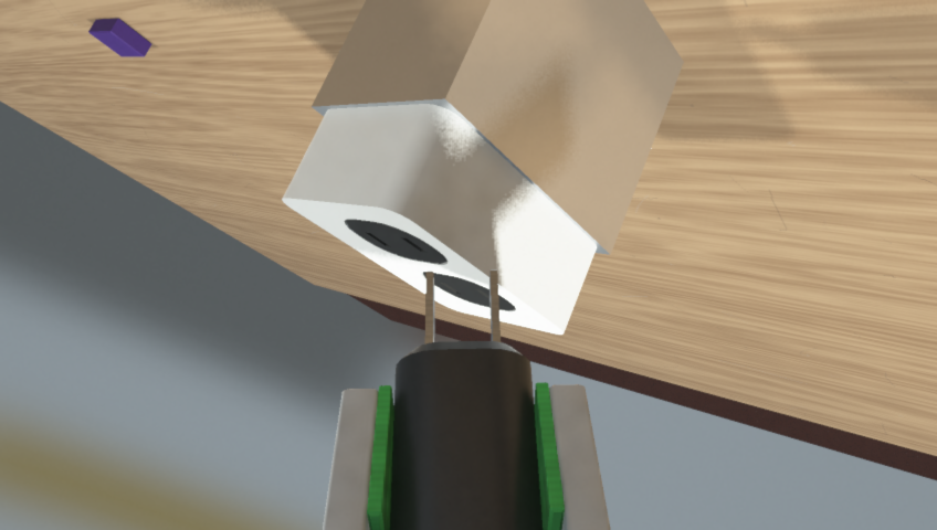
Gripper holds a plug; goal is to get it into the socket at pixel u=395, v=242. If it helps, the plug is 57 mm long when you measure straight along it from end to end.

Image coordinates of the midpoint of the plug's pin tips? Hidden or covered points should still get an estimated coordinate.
(461, 277)
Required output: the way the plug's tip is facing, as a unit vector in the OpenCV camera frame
[-0.02, -0.84, 0.54]
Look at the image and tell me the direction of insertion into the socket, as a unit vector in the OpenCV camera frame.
[0.38, -0.89, 0.24]
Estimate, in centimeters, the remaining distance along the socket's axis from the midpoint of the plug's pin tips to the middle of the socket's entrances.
0.49 cm
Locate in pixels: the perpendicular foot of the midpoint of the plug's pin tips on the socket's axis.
(386, 261)
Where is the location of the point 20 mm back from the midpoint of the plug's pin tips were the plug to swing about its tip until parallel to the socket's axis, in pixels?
(422, 369)
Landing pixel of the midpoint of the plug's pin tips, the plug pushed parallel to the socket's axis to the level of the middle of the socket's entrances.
(471, 256)
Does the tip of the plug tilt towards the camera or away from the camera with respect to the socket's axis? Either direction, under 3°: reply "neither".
Away
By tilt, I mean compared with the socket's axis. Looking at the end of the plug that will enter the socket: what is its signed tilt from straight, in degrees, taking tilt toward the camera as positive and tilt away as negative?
-23°
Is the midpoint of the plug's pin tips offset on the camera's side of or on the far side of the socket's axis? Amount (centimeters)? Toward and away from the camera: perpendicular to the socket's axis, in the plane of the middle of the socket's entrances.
1.62 cm to the camera's side
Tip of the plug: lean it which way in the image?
Right
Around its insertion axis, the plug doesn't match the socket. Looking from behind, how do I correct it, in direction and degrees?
Counter-clockwise by 37°
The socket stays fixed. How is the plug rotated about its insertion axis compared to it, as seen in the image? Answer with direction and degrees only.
clockwise 37 degrees
